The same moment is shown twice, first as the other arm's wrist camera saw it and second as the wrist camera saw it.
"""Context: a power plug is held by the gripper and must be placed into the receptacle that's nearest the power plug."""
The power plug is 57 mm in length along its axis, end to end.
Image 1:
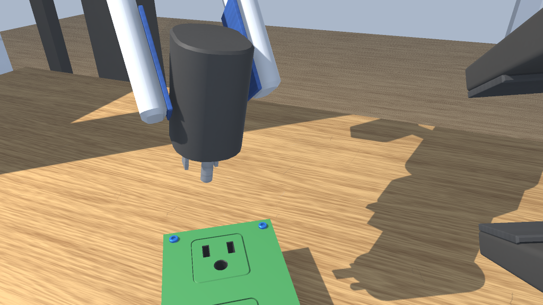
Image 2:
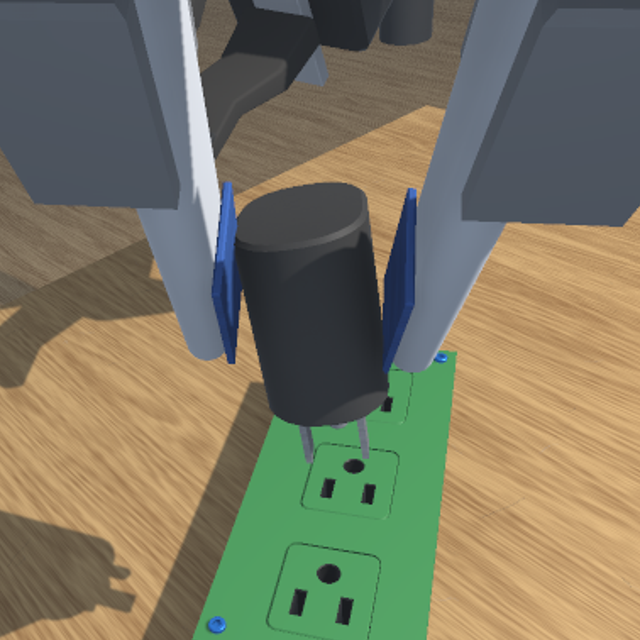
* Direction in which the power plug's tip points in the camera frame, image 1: [-0.15, 0.84, 0.53]
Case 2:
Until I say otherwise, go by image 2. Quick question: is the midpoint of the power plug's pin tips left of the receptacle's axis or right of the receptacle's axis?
Right
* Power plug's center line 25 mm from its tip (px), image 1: [206, 119]
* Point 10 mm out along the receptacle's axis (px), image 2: [323, 568]
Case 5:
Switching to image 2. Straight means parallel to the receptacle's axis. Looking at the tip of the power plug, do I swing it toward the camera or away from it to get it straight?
Away
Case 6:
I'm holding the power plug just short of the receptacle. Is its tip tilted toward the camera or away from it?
Toward the camera.
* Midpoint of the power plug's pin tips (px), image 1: [202, 171]
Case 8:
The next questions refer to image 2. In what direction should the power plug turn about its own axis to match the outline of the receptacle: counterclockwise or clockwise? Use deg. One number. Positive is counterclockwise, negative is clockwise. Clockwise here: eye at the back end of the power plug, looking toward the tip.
-10
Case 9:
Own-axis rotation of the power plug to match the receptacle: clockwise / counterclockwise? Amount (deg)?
10° clockwise
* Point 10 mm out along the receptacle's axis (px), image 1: [218, 241]
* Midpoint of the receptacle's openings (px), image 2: [324, 590]
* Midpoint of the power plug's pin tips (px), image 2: [338, 439]
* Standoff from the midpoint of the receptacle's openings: 54.2 mm
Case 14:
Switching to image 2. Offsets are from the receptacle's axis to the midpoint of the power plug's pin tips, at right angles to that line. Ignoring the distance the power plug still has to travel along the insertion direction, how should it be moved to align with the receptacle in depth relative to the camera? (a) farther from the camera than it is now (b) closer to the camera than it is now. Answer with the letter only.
b
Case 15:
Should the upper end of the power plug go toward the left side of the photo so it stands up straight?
No
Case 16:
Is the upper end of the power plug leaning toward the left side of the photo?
Yes
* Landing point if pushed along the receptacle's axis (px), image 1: [212, 263]
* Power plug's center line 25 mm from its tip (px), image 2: [322, 349]
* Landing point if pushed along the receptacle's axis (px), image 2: [341, 580]
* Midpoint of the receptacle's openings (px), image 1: [219, 256]
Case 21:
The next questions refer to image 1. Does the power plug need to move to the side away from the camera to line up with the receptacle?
Yes
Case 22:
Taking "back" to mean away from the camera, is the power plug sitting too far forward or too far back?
too far forward
